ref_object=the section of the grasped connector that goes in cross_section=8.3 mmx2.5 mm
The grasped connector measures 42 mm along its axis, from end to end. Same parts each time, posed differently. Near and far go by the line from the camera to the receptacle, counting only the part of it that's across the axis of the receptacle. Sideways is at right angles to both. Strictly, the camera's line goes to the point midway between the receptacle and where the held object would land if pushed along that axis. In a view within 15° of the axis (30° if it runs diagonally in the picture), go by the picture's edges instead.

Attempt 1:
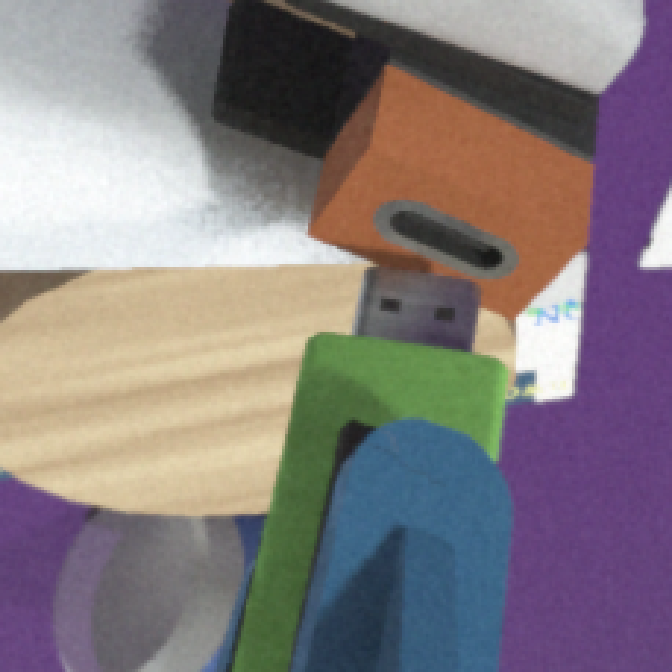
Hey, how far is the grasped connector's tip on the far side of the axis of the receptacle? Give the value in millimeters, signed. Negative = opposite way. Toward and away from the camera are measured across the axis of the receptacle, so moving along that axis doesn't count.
1.9

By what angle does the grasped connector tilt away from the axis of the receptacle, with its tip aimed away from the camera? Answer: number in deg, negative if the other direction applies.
-6

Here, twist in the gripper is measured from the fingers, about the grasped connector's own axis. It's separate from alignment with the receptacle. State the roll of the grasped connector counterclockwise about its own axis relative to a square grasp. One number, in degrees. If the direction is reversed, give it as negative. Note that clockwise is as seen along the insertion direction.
22

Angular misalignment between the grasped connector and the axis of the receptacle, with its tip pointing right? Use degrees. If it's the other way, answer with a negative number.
0

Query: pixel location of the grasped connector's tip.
(423, 279)

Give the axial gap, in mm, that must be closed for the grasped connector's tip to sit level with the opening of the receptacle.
2.4 mm

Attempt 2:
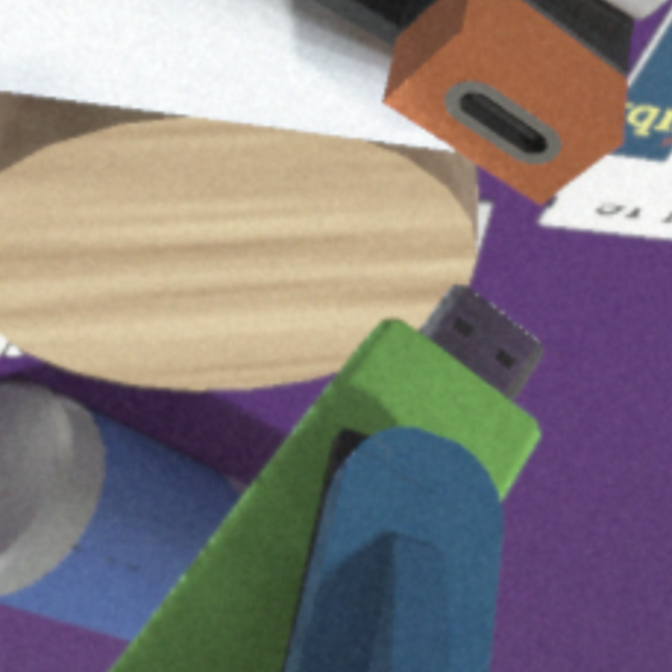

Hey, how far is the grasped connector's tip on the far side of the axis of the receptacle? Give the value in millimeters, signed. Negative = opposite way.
-1.5

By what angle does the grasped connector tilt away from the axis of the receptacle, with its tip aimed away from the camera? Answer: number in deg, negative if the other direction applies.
1

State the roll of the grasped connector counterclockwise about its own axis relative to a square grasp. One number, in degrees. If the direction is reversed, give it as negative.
-1

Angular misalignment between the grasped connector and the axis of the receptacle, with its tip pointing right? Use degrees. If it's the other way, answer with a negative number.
20

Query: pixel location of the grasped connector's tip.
(497, 319)

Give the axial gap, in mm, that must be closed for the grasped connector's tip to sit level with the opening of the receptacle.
21.7 mm

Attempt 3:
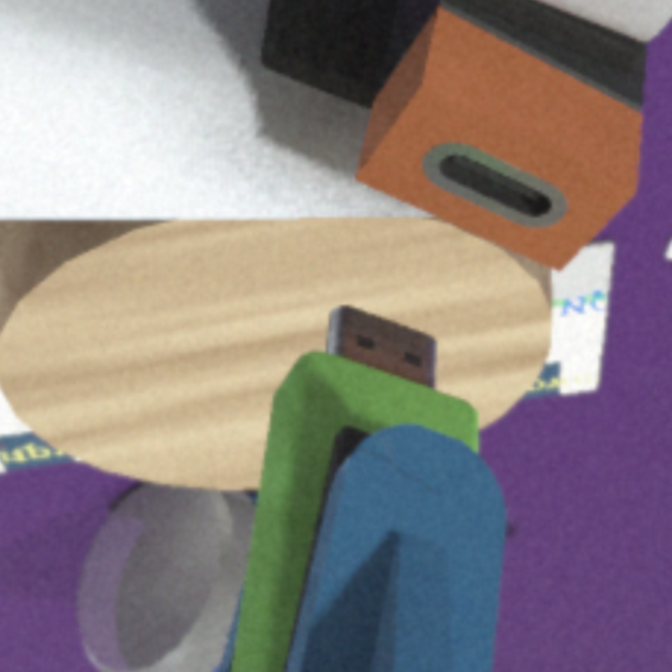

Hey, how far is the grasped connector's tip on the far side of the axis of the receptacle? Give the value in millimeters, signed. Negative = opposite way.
12.1

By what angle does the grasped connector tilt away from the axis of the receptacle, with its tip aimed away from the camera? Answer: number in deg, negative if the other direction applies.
7

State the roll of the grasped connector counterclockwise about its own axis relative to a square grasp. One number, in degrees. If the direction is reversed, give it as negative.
0

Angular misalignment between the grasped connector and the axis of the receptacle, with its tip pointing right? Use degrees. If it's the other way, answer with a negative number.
-5

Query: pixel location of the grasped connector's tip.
(384, 328)

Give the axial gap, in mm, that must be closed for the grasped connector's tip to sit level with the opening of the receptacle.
5.0 mm

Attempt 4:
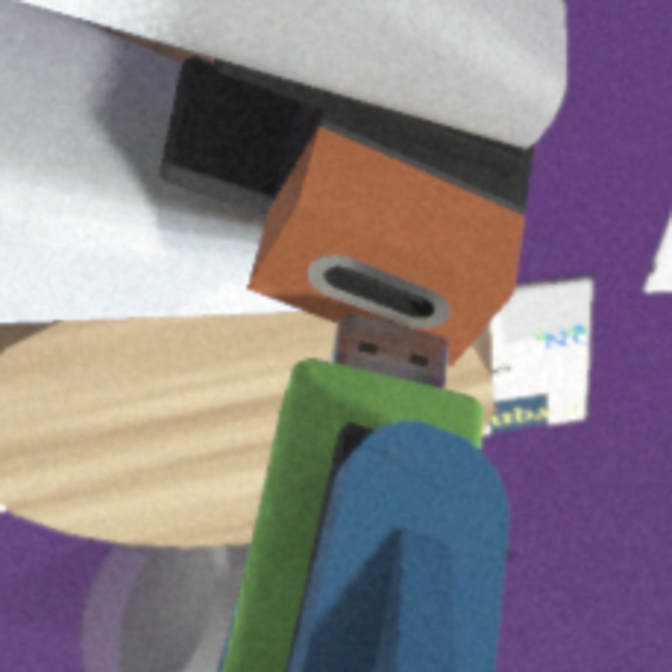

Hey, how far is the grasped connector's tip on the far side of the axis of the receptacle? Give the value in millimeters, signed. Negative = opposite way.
1.6

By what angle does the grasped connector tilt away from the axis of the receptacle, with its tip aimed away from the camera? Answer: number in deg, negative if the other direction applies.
8

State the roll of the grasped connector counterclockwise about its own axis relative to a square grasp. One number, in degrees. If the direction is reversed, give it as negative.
12

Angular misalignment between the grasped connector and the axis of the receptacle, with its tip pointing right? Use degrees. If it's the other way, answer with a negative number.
-2

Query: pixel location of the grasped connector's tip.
(394, 333)

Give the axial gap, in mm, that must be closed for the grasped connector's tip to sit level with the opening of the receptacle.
2.3 mm

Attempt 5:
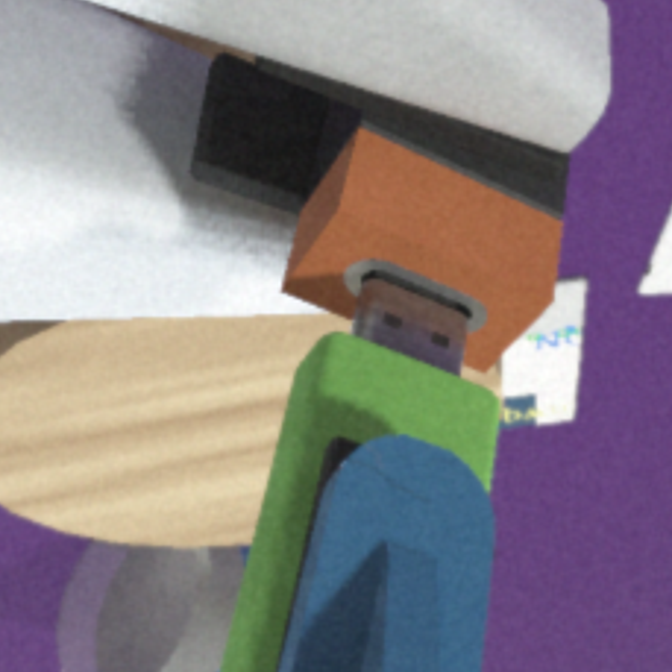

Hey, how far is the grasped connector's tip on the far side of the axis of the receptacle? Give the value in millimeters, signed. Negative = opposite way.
0.0

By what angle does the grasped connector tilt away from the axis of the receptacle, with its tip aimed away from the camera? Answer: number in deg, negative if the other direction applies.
0

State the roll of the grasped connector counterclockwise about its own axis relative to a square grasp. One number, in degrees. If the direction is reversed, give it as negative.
0

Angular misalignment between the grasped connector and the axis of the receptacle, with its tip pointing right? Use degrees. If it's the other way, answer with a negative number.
0

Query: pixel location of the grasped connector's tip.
(416, 303)

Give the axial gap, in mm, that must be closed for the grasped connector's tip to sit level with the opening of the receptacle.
0.6 mm

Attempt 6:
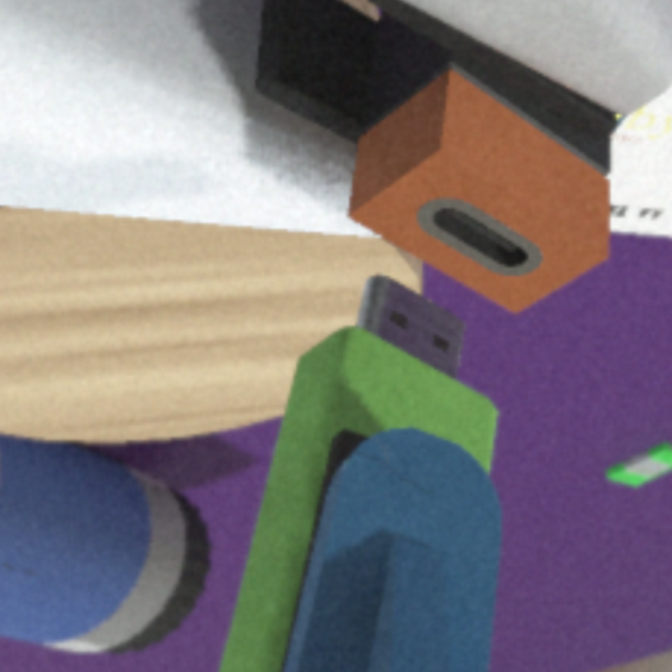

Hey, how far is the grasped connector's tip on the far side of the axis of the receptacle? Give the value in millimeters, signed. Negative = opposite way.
-0.2

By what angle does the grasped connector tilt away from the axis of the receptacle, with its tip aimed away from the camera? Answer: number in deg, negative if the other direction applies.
2

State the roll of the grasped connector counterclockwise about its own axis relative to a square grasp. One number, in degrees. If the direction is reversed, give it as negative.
-12

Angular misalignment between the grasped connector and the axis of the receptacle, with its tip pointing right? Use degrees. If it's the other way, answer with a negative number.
3

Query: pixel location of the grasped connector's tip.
(416, 303)

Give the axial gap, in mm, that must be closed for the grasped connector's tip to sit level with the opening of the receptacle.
6.9 mm

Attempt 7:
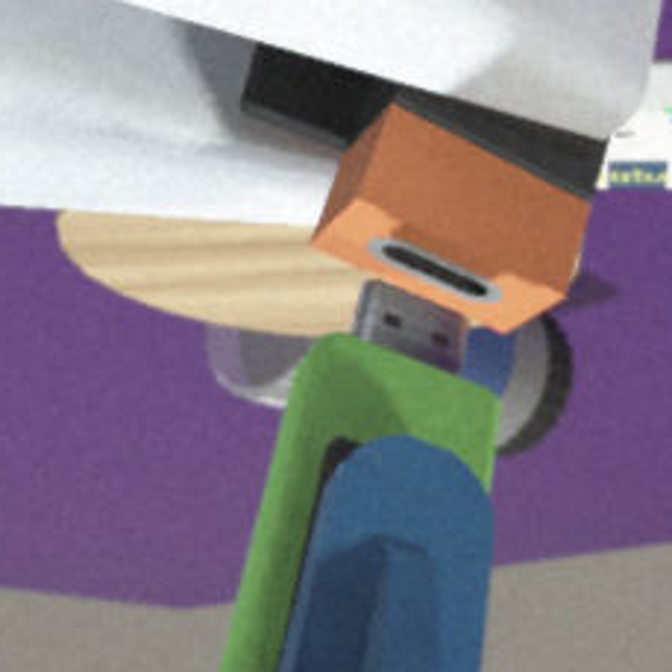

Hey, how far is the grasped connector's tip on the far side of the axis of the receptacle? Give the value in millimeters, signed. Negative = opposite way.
-1.5

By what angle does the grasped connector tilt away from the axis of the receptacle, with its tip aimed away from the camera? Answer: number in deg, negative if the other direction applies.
16

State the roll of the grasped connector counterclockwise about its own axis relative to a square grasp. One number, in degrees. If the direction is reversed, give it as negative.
0

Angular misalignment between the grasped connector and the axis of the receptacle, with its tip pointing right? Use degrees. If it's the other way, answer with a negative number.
-6

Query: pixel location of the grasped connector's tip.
(416, 303)

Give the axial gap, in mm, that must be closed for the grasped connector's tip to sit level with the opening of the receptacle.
3.6 mm
